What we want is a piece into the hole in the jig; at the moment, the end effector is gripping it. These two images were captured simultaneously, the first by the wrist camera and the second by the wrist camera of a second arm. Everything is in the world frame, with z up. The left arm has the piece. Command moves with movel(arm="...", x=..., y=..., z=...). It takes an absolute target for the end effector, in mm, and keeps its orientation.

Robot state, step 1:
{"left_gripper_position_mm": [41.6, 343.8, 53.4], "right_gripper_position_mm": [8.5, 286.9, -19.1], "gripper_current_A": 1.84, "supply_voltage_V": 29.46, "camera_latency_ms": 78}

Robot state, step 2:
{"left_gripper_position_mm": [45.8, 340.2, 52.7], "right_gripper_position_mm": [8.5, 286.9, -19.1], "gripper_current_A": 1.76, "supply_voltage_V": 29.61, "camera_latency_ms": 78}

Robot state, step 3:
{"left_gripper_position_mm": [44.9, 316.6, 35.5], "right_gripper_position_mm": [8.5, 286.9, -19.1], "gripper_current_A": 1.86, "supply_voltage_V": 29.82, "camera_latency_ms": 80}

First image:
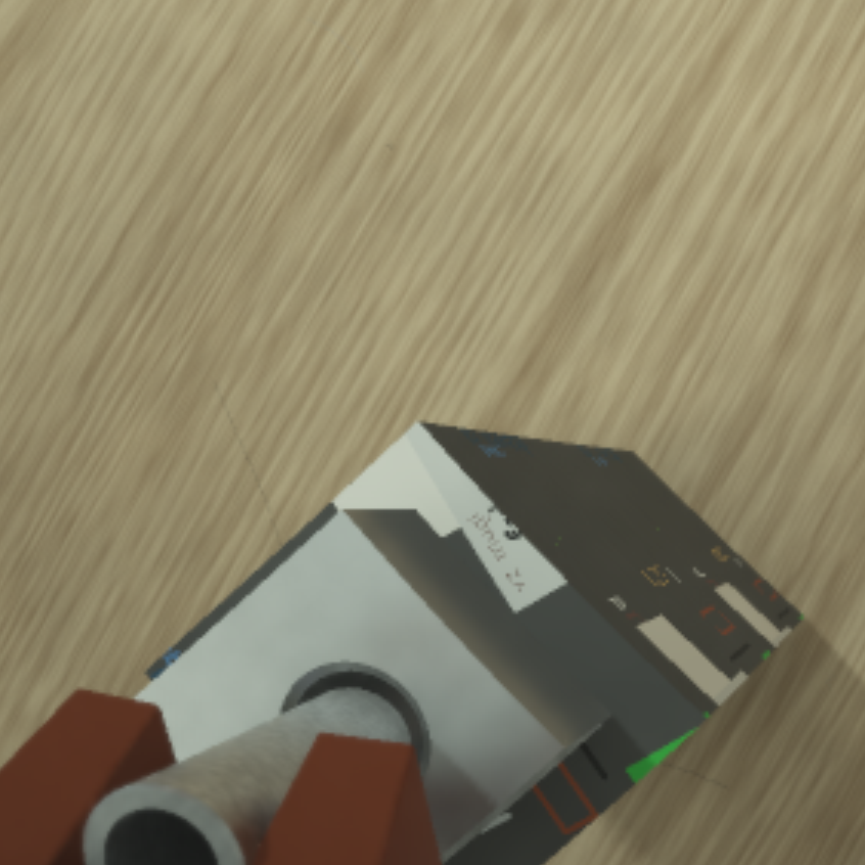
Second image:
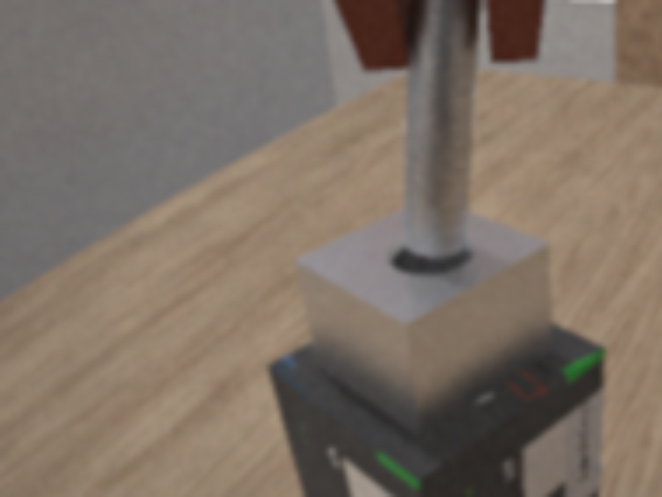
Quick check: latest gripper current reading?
1.86 A
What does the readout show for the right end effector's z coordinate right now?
-19.1
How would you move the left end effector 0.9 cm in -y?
movel(arm="left", x=44.9, y=307.6, z=35.5)
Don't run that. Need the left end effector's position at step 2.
[45.8, 340.2, 52.7]
